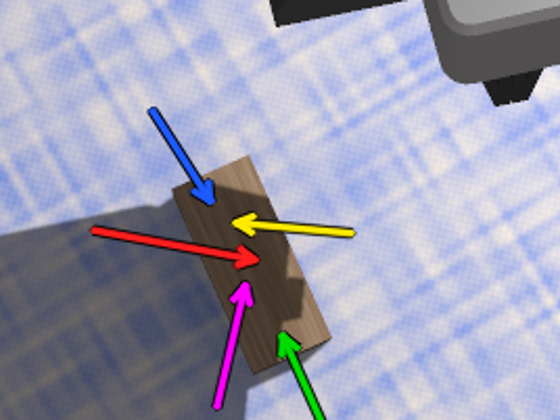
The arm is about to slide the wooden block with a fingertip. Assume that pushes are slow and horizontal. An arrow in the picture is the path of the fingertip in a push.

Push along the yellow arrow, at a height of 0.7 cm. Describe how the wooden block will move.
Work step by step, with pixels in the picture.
The push goes from (351, 233) to (236, 222).
In the picture, it goes mostly left.
The center of mass is at (251, 265).
The push's line passes above the center of mass.
Pushing left, above the center of mass, turns it counterclockwise.
Answer: It slides, and turns counterclockwise by about 30° (seen from above).
